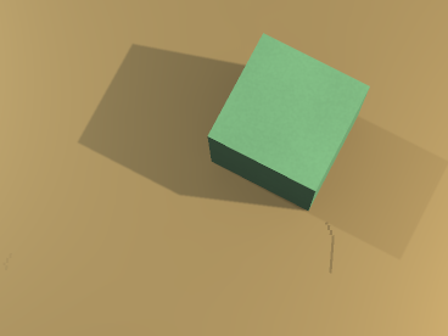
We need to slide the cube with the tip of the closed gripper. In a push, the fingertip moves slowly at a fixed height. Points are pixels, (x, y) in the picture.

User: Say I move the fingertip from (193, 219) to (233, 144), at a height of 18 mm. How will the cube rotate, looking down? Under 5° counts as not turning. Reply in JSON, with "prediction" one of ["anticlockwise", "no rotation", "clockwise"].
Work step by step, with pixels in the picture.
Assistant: In the picture, it goes mostly up.
The center of mass is at (286, 125). Projected to the push's height, it's at (287, 121).
The push's line passes left of the center of mass.
Pushing up, left of the center of mass, turns it clockwise.
Answer: {"prediction": "clockwise"}
